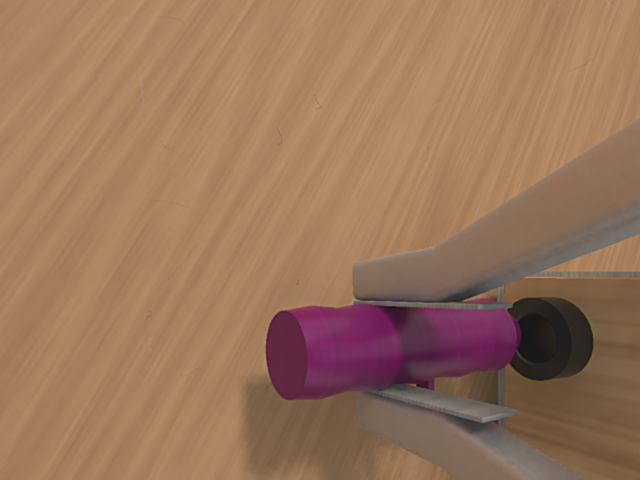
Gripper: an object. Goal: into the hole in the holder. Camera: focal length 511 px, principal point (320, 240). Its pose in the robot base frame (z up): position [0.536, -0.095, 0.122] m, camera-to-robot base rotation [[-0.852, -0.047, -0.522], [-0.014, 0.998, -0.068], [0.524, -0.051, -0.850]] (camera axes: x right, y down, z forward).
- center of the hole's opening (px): (533, 338)

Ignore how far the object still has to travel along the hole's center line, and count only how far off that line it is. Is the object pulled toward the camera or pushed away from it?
pushed

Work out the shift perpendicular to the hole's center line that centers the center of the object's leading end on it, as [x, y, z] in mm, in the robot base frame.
[0.0, 2.0, 1.9]
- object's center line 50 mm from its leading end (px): (361, 346)

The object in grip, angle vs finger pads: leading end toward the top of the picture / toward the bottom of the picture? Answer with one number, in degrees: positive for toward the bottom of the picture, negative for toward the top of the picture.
0

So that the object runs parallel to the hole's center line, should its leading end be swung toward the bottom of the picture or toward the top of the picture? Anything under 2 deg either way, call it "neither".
neither

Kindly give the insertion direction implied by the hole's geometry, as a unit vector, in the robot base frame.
[-1.00, 0.00, 0.00]
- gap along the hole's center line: 10.9 mm
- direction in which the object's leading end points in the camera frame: [0.85, 0.03, 0.53]

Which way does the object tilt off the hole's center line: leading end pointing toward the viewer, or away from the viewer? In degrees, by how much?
0 deg
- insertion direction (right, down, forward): [0.85, 0.05, 0.52]
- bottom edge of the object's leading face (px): (506, 354)
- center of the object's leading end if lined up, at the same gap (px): (508, 340)
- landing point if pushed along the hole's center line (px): (527, 331)
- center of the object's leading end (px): (502, 332)
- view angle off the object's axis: 39 deg

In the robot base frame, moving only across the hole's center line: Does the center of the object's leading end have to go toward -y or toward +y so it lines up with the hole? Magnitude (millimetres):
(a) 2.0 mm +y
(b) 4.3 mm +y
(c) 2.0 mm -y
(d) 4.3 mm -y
a
